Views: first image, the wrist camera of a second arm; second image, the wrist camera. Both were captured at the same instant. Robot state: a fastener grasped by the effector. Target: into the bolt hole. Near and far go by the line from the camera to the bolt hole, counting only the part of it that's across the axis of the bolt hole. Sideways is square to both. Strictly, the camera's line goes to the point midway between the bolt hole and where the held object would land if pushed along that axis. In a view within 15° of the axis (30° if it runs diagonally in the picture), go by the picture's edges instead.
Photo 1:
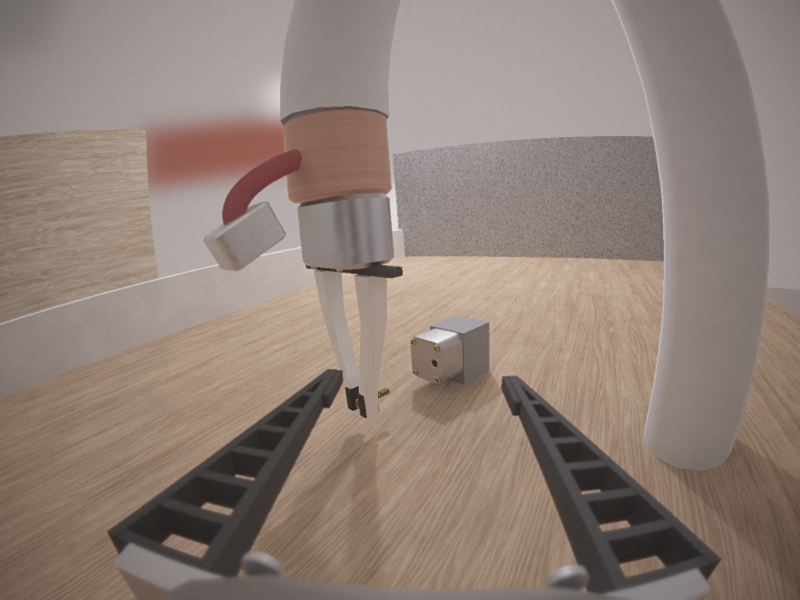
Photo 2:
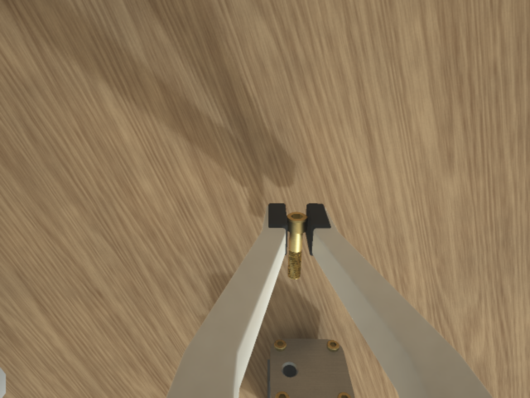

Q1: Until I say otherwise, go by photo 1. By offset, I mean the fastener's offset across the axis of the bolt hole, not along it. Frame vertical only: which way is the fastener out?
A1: Toward the bottom

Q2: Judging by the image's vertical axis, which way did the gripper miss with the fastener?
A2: Down

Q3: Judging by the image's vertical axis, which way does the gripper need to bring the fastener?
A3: Up

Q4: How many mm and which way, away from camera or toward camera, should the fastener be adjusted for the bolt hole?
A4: 3 mm toward the camera.
